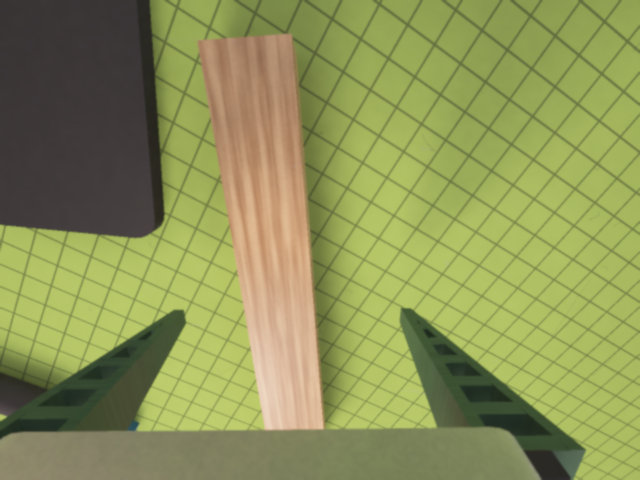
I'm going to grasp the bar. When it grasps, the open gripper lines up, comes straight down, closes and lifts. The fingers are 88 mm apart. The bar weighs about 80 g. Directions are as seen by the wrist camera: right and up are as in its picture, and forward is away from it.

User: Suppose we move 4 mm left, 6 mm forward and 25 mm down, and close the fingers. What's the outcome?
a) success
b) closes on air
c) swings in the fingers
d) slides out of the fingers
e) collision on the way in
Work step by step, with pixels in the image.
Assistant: Open fingertips: (182, 370) and (386, 368)
Their height above the table: 27 mm
Way in: clear.
Between the pads: nothing. They close 3 mm short of it.
Answer: b

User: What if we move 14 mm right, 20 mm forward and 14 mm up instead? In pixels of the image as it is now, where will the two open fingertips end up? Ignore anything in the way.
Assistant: (233, 276) and (418, 275)
